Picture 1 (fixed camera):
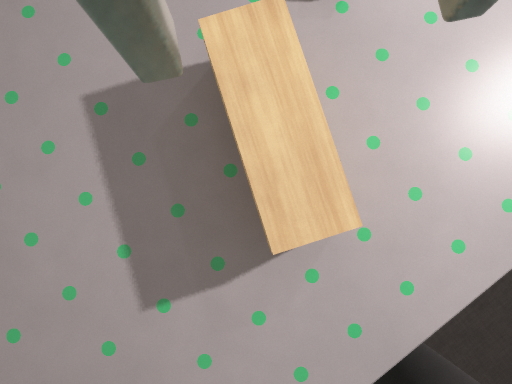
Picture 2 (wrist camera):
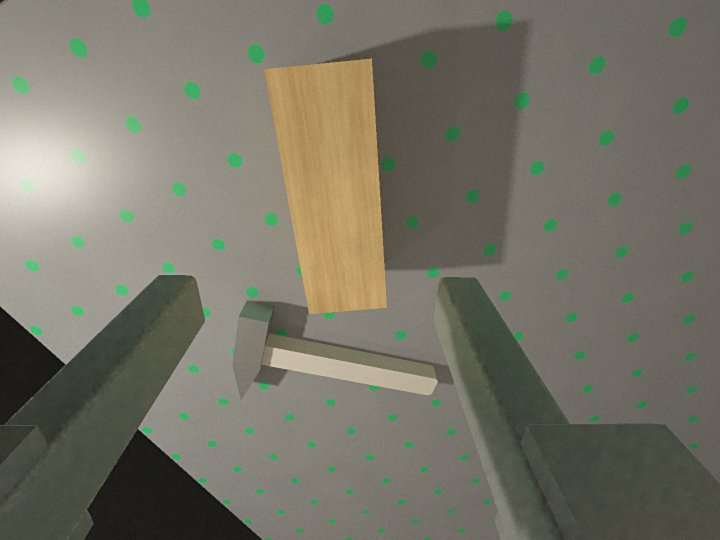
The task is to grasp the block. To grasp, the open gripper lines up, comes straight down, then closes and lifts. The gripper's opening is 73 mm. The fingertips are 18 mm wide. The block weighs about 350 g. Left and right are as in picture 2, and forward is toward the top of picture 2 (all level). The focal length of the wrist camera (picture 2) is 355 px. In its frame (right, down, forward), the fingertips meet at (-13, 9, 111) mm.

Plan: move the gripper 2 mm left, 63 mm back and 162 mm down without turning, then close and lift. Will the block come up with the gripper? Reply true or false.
true

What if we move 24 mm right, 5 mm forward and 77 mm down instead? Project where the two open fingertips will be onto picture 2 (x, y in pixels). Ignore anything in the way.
(308, 207) and (453, 209)

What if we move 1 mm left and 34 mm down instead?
(232, 253) and (416, 254)

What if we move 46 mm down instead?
(243, 241) and (413, 242)

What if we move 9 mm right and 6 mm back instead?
(233, 313) and (461, 314)

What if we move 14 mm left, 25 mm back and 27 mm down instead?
(204, 315) and (381, 316)

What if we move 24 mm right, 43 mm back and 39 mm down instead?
(304, 332) and (460, 332)
